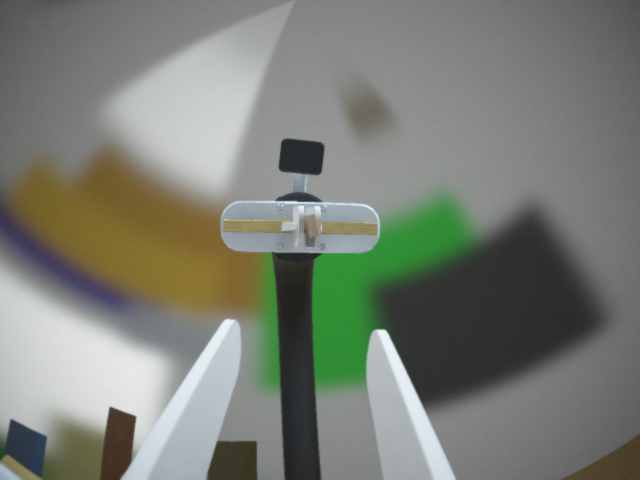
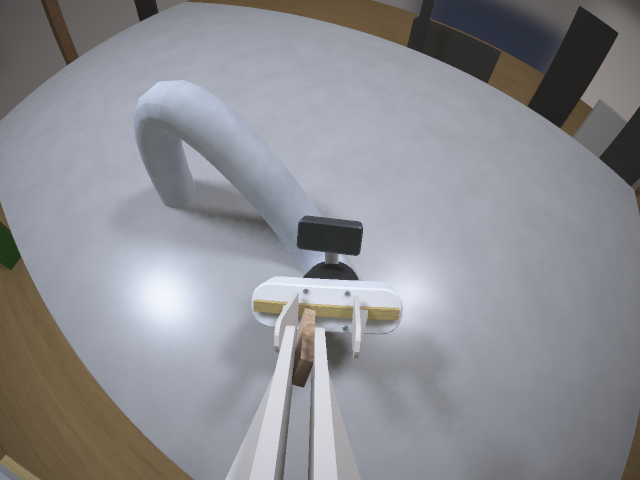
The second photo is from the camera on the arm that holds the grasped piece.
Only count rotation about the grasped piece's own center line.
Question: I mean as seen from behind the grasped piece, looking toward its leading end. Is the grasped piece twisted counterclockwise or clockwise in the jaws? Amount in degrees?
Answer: 13 degrees clockwise
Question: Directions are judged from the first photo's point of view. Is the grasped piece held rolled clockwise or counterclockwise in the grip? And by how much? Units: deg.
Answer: 13 degrees counterclockwise
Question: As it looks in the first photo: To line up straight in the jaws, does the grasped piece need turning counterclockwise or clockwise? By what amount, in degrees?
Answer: 13 degrees clockwise
